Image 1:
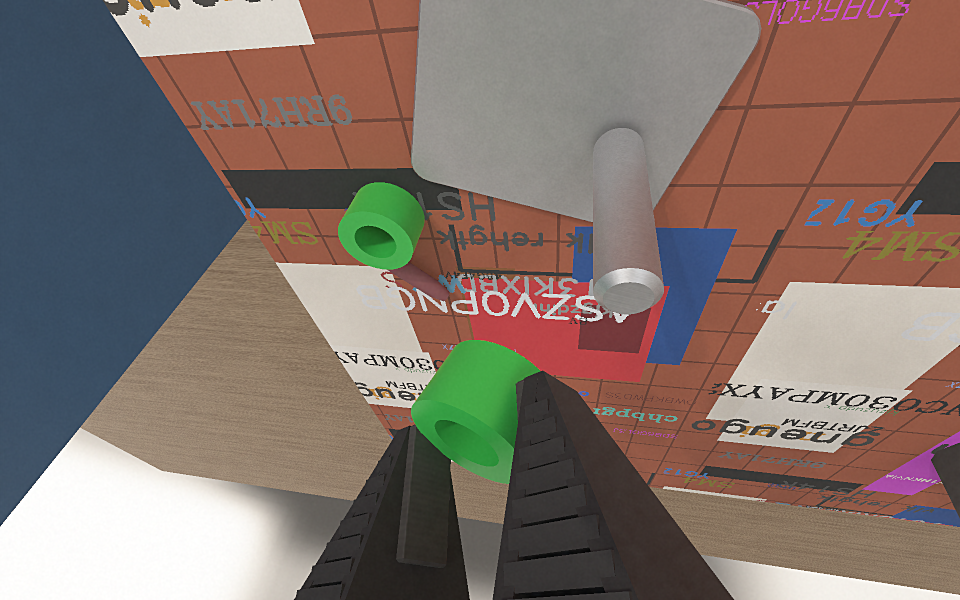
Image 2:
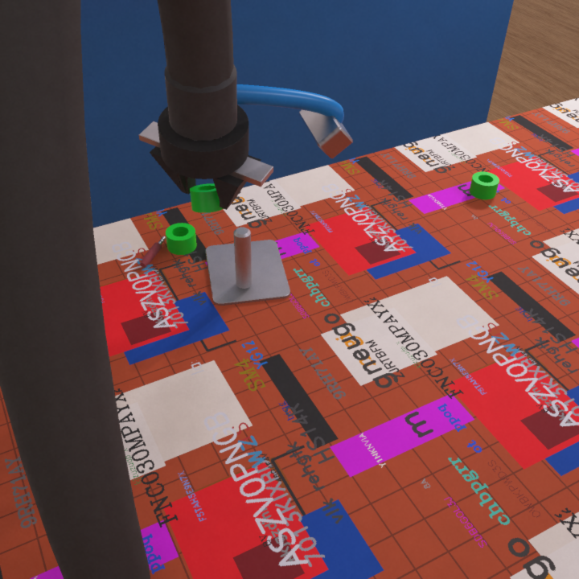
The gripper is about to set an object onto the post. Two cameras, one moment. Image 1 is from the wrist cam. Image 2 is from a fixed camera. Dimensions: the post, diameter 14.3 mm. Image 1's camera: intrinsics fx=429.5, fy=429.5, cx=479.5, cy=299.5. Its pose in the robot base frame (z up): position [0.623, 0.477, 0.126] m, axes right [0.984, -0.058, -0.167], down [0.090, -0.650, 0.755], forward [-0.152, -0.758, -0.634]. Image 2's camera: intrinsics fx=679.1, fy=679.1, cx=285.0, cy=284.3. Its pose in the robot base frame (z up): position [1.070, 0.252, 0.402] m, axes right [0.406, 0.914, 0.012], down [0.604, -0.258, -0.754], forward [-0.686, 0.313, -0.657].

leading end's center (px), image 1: [502, 381]
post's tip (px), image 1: [628, 298]
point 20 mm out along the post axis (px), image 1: [633, 382]
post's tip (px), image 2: [242, 230]
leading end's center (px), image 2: [208, 208]
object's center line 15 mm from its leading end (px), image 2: [206, 190]
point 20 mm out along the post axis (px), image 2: [241, 210]
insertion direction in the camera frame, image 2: [-0.01, 0.75, 0.66]
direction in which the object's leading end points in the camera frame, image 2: [0.06, 0.92, 0.38]
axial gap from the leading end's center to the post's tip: 11.9 mm
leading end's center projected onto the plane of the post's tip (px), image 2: [209, 219]
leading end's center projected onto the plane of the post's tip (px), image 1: [508, 340]
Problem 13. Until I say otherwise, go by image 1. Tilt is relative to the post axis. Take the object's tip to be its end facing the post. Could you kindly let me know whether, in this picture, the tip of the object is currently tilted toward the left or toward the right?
The tip is tilted toward the right.
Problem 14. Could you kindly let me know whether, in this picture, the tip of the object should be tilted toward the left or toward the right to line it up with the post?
The tip should be tilted toward the left.
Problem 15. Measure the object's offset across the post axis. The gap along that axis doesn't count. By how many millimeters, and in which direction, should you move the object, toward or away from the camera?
18.4 mm toward the camera
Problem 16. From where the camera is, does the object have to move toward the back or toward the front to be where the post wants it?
front
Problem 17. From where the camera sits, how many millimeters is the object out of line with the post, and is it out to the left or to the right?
26.3 mm, to the left
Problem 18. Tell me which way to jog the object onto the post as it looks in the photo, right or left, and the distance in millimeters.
Right, 26.3 millimeters
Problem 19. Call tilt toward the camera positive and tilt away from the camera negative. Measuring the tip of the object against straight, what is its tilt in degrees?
-5°
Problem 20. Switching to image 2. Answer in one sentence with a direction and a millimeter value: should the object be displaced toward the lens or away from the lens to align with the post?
It should be displaced 17.9 mm toward the lens.
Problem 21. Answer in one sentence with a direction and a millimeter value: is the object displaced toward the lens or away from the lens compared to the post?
It is displaced 17.9 mm away from the lens.
